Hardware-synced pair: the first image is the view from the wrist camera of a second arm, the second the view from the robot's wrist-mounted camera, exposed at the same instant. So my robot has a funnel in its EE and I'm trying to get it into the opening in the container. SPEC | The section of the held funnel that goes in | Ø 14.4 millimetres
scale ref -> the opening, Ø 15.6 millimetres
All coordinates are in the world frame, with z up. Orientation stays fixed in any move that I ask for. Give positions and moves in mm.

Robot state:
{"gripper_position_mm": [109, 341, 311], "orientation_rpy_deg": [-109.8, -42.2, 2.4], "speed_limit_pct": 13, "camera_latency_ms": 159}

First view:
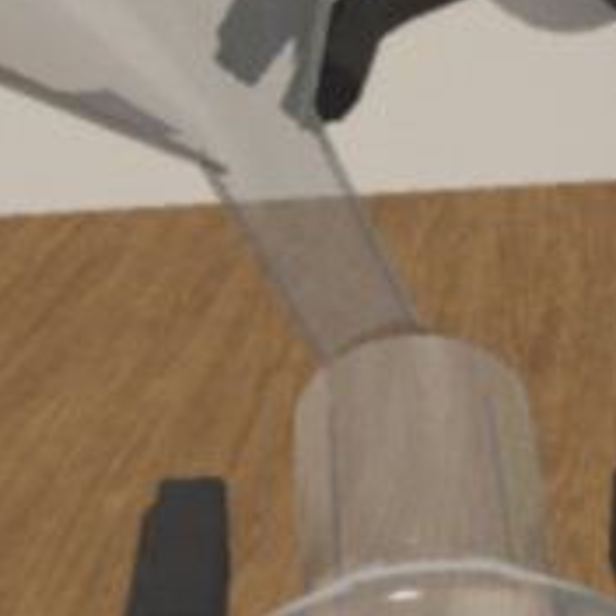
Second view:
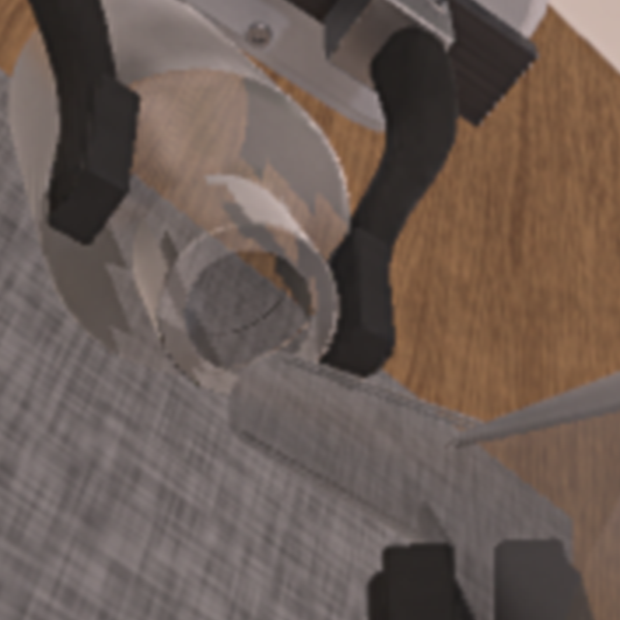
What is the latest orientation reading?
[-109.8, -42.2, 2.4]
